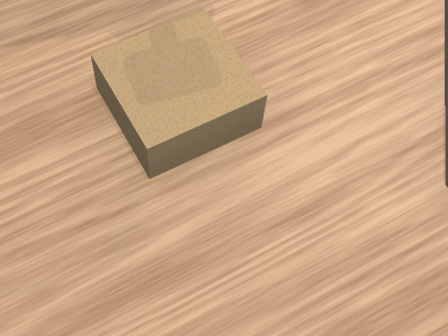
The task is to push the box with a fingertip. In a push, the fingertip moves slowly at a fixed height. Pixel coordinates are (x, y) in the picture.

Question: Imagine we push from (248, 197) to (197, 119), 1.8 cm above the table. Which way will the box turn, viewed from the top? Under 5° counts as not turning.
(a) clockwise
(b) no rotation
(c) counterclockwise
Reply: b
